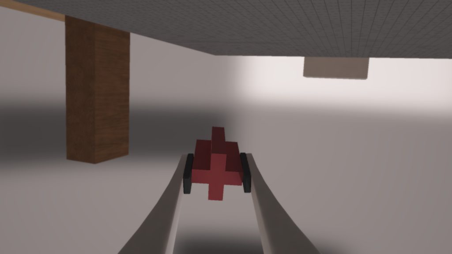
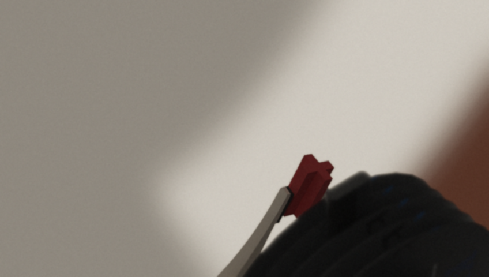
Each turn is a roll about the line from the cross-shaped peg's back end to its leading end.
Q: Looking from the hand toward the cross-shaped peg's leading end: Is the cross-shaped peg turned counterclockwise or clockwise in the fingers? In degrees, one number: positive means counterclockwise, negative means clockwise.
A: -5
